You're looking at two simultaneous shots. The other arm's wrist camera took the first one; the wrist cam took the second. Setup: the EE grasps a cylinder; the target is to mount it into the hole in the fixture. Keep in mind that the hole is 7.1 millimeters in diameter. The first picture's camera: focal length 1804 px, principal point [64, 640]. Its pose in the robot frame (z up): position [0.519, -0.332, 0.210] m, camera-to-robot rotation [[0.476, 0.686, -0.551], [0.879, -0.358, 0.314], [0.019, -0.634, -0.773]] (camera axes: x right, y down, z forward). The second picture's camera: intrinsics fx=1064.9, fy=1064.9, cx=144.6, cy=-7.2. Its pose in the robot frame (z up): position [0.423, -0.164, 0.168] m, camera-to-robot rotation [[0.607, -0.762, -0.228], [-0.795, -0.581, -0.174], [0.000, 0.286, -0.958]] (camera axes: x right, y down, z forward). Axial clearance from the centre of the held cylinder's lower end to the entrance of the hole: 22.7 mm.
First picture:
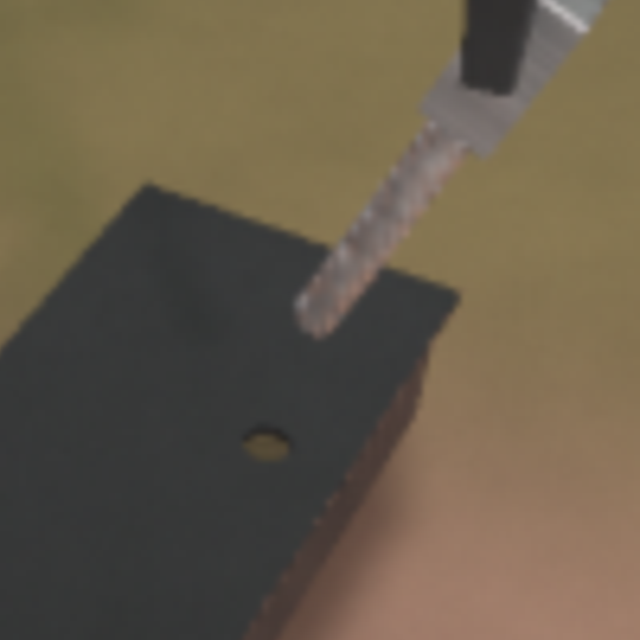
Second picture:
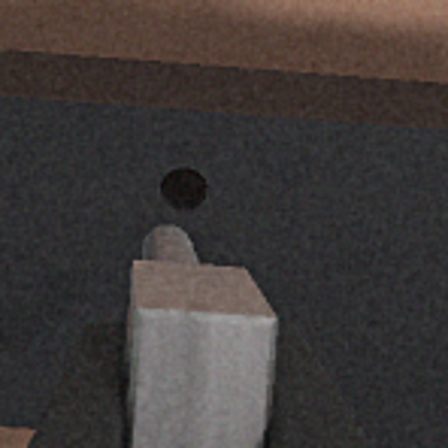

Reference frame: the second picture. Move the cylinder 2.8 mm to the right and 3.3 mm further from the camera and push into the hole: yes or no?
No. Swing the cylinder's tail end 2° to the left and 21° further from the camera, pivoting on its tip. Then make that move, and push it straight in.
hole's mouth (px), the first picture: [266, 443]
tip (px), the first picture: [313, 316]
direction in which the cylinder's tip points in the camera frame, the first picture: [-0.34, 0.46, 0.82]
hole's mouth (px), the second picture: [183, 189]
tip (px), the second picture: [166, 249]
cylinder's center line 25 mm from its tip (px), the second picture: [176, 288]
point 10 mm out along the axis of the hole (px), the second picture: [186, 222]
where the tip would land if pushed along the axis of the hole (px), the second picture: [163, 170]
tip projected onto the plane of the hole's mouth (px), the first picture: [294, 436]
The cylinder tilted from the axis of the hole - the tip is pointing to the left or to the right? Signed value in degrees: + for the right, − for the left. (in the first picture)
-20
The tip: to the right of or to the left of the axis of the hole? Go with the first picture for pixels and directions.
right
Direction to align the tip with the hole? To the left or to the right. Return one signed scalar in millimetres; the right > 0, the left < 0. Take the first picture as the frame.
-3.8
